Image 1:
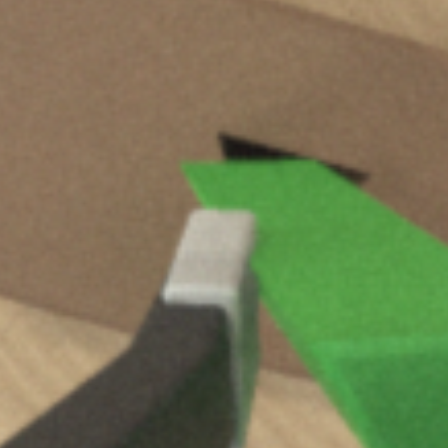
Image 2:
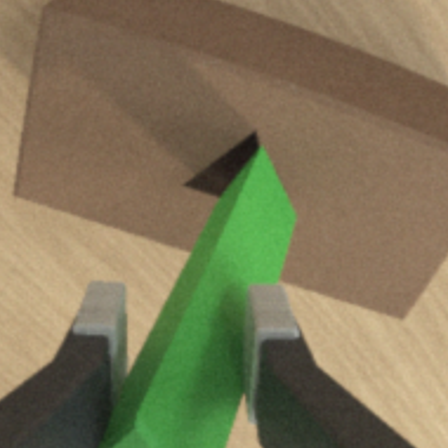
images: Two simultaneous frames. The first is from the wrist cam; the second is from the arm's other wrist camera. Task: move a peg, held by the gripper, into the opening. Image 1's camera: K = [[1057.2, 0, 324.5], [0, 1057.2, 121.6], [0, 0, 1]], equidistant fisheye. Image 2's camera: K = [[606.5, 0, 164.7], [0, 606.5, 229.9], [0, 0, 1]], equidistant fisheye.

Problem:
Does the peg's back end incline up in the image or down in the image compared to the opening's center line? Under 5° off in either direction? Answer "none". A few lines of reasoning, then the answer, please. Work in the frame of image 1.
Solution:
Leading end at [245, 200]
50 mm back along its center line: [325, 286]
If it were straight, that would be at [255, 274]
The difference has a component of 14.8 px down in the image
At about 8.98 px/mm, that's 14.8 / 8.98 = 1.6 mm
Its back end leans asin(1.6 / 50) = 2° that way, so its leading end points up in the image
So: none
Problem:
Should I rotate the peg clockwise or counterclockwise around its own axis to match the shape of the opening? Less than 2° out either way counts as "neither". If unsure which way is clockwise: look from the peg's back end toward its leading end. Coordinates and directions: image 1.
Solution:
clockwise
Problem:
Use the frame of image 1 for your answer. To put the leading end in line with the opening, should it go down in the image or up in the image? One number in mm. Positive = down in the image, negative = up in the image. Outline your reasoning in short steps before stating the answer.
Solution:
Leading end at [245, 200], opening at [282, 198]
Gap along the axis ≈ 2.9 mm
Pushed straight in, it lands at [245, 196]
Its miss has a component of 1.7 px up in the image
Scale that way ≈ 6.3 px/mm
Offset = 1.7 / 6.3 = 0.3 mm
So: 0.3
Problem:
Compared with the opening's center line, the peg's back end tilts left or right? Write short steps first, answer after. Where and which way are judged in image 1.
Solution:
Leading end at [245, 200]
50 mm back along its center line: [325, 286]
If it were straight, that would be at [255, 274]
The difference has a component of 70.5 px right
At about 9.25 px/mm, that's 70.5 / 9.25 = 7.6 mm
Its back end leans asin(7.6 / 50) = 9° that way, so its leading end points left
So: right
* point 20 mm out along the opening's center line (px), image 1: [290, 221]
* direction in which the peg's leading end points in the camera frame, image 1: [-0.24, -0.12, 0.96]
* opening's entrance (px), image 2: [237, 178]
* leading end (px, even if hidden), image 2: [259, 186]
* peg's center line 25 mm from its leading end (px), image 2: [237, 240]
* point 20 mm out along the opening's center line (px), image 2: [230, 221]
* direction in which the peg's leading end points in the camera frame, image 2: [0.32, -0.53, 0.79]
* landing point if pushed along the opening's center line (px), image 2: [259, 180]
